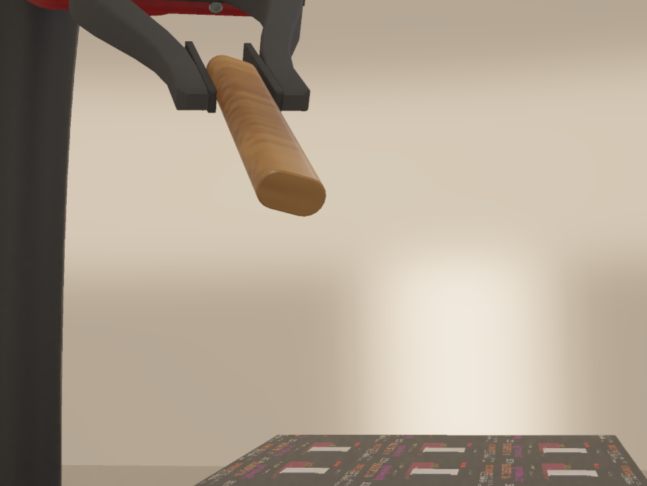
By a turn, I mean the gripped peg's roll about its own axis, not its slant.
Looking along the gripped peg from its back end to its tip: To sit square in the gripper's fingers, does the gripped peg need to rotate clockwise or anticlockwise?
clockwise
